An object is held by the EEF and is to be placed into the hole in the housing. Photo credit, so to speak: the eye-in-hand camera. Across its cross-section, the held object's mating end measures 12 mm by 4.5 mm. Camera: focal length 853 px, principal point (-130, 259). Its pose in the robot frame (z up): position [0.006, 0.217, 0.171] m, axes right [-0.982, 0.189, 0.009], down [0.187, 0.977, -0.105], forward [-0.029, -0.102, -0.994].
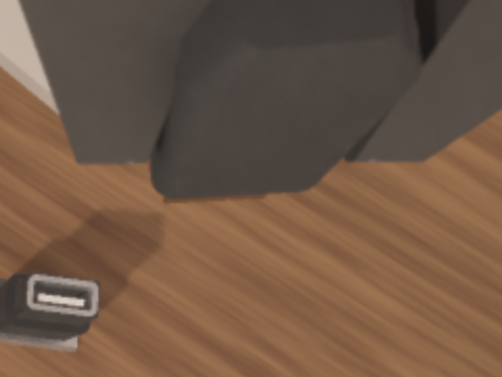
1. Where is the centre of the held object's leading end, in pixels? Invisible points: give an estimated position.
(212, 184)
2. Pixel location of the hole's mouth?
(62, 295)
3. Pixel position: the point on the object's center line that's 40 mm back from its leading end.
(300, 34)
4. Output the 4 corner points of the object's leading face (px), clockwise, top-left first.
(160, 170), (262, 163), (266, 198), (163, 204)
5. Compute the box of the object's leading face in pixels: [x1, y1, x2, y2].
[160, 163, 266, 204]
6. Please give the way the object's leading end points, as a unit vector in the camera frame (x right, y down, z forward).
[0.21, 0.21, 0.95]
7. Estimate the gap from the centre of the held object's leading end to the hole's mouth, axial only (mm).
75.8 mm
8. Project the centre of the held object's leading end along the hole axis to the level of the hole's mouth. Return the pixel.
(63, 282)
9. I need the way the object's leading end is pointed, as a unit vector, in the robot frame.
[-0.19, 0.15, -0.97]
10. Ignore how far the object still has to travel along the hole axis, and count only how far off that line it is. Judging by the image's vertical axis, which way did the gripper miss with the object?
Up
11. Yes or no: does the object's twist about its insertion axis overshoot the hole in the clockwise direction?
No
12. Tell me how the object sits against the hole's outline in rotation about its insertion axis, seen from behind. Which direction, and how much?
Counterclockwise, 8 degrees
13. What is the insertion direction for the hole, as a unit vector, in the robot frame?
[0.03, 0.08, -1.00]
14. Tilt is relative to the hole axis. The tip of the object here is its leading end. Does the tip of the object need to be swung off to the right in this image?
No.
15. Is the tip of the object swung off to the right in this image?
Yes.
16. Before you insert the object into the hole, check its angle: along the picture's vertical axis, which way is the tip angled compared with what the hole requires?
Down
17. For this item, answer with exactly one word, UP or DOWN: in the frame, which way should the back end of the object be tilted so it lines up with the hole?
DOWN
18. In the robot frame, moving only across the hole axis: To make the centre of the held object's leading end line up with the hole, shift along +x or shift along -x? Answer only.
+x
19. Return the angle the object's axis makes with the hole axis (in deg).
13 degrees
